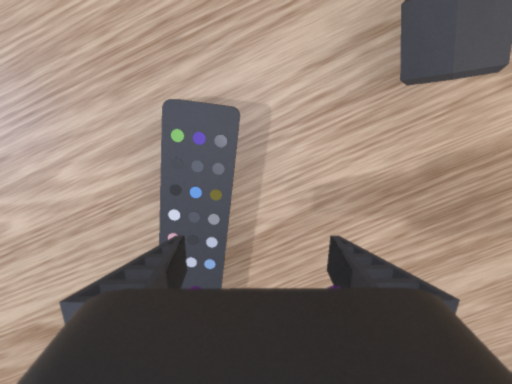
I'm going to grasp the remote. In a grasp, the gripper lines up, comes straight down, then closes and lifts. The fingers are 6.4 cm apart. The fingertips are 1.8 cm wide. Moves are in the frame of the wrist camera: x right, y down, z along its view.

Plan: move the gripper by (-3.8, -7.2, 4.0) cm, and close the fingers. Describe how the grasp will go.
It's held firmly, and lifts cleanly.
